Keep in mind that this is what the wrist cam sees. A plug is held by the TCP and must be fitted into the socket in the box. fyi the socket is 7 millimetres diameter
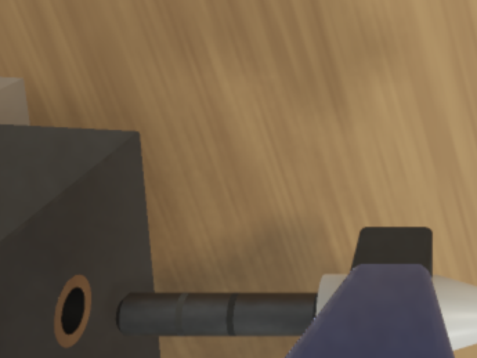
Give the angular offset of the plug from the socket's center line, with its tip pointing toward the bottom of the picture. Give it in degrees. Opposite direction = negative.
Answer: 3
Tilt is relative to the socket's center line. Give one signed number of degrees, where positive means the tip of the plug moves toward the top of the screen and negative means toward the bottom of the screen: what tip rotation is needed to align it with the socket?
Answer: 3
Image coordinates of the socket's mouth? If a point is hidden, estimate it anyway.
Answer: (73, 310)
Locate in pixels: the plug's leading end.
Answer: (122, 314)
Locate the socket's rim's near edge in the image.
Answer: (61, 309)
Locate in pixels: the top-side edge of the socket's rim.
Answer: (77, 286)
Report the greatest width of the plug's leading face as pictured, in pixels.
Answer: 31 px
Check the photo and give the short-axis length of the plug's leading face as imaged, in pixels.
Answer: 12 px
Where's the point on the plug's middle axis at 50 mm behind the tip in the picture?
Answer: (456, 314)
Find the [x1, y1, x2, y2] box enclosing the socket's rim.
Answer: [60, 286, 85, 335]
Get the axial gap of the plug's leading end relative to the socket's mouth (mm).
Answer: 7.4 mm
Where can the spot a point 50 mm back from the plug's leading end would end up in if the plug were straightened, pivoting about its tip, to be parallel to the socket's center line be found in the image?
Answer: (456, 333)
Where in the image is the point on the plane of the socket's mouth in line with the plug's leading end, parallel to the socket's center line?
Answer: (73, 311)
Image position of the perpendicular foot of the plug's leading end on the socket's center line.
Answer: (122, 313)
